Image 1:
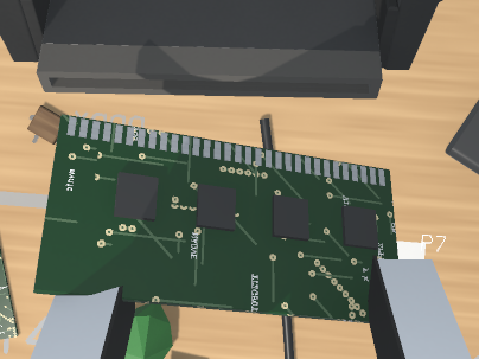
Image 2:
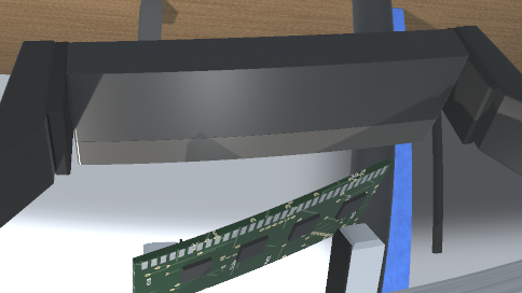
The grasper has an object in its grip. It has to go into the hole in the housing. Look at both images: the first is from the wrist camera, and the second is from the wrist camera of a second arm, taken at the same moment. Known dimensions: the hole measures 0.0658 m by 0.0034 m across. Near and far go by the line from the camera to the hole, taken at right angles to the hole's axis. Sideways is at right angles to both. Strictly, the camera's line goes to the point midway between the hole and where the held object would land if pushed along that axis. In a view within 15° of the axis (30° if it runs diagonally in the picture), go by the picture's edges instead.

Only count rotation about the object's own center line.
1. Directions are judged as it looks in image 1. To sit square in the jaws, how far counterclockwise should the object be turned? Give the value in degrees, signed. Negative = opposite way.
18
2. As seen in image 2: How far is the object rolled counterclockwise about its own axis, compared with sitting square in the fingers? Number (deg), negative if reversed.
18
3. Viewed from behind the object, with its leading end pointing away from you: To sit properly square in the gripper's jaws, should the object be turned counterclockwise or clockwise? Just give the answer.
Counterclockwise
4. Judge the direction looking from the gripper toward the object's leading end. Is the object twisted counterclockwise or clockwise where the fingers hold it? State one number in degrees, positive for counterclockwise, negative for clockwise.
-18
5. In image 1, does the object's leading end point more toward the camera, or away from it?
Away
